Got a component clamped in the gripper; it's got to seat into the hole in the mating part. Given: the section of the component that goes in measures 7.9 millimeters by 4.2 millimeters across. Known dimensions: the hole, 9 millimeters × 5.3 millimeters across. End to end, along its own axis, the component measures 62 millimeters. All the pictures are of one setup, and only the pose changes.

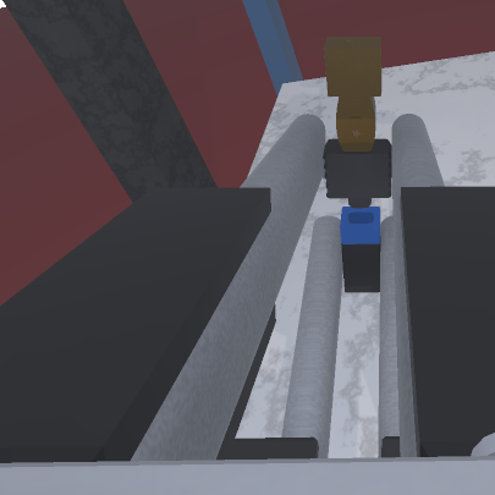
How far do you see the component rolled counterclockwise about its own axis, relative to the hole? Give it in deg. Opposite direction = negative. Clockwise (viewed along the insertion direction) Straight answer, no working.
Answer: 0

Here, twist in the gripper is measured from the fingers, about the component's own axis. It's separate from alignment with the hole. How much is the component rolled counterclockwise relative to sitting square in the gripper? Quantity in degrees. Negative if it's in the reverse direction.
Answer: 0

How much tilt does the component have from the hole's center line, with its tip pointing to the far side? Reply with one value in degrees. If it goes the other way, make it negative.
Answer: 0

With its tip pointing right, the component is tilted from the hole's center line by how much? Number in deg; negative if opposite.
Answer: 0

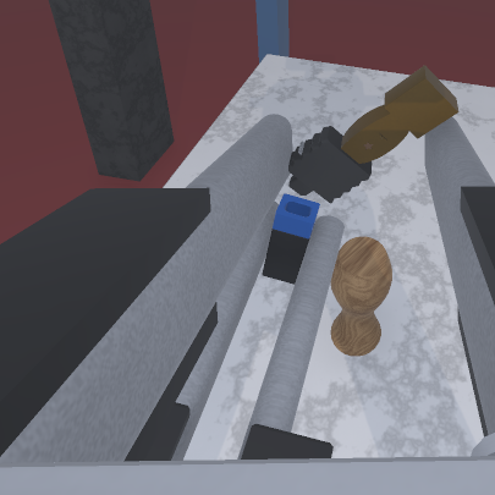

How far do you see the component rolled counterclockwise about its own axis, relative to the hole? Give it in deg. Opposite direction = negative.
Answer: 7

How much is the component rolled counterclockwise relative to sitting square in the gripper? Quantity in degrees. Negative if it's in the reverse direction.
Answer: -1

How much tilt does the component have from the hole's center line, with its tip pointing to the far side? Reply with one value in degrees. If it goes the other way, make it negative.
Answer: 1

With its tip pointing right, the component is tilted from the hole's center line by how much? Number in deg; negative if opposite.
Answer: -34

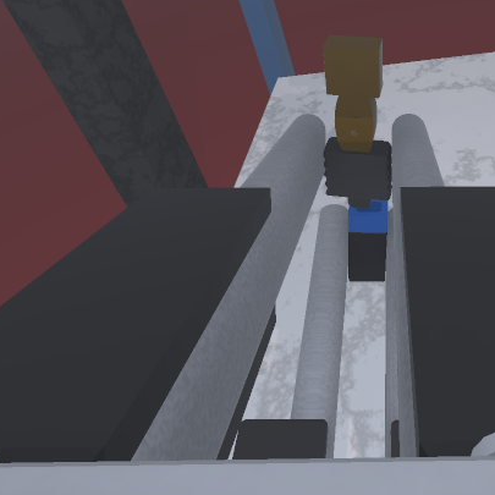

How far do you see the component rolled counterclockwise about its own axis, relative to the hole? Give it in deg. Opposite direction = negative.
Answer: -8

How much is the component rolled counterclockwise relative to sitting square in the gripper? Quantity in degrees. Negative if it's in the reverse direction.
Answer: -8

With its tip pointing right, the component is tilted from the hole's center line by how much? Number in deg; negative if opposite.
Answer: 2

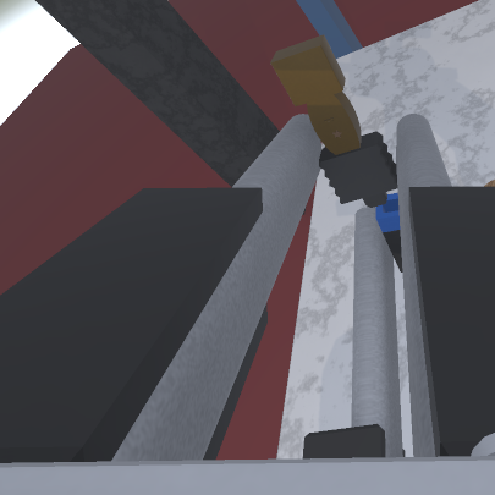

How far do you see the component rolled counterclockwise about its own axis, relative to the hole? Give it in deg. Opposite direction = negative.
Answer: 0

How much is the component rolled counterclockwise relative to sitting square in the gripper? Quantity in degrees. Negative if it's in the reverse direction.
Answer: -2

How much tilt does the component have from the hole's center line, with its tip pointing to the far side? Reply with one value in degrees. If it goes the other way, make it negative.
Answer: -9

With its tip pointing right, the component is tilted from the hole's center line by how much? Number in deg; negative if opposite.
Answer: 3

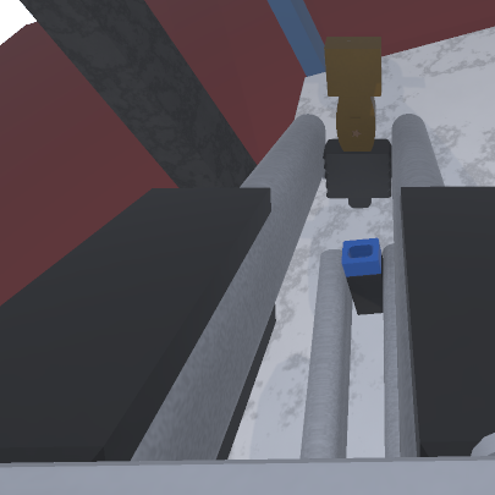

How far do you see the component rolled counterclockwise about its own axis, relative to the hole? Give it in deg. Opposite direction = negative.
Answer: 0

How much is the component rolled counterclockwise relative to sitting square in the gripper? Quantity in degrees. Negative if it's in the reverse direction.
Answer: 0

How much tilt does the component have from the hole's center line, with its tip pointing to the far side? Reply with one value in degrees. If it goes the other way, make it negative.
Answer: -2

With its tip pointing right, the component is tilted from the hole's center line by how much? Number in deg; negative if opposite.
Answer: -8

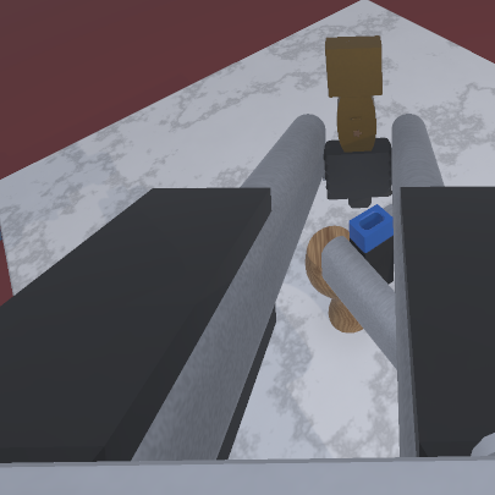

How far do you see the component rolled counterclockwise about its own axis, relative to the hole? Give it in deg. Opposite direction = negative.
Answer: -36

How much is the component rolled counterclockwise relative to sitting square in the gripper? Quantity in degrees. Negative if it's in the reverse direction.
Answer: 4

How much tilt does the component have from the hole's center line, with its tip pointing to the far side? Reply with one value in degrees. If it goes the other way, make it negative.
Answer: 0

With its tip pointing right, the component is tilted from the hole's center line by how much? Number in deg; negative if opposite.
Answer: 0

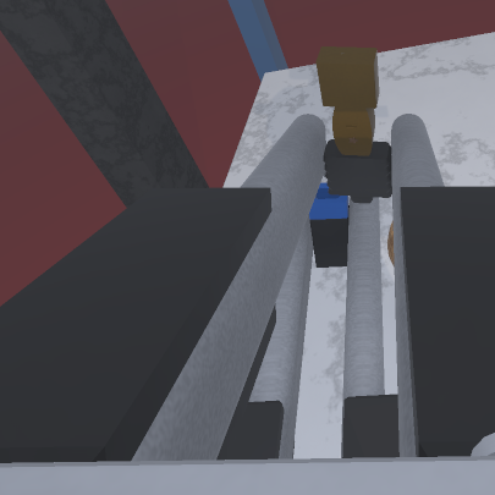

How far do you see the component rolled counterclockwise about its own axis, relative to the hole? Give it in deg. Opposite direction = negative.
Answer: -8

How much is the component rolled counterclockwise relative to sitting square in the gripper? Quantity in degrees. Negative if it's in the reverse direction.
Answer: -6

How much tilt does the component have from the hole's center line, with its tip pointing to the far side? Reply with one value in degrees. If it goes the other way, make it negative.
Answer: 6

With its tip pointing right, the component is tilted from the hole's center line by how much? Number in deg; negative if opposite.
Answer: 2

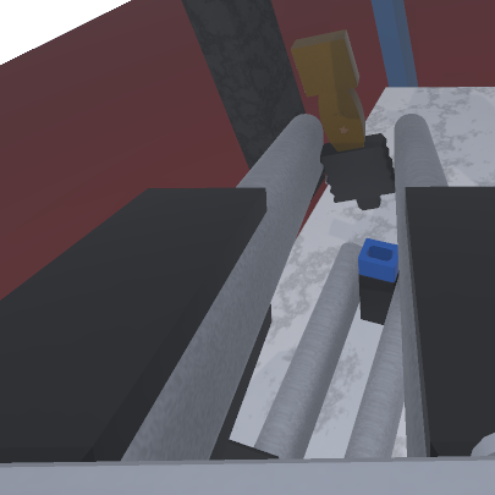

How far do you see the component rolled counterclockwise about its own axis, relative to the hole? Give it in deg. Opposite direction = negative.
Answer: 15

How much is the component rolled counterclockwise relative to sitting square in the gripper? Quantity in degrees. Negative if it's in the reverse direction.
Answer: -2

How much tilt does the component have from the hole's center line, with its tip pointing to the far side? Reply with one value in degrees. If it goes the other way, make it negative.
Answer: -5

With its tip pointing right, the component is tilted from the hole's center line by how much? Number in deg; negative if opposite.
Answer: 13
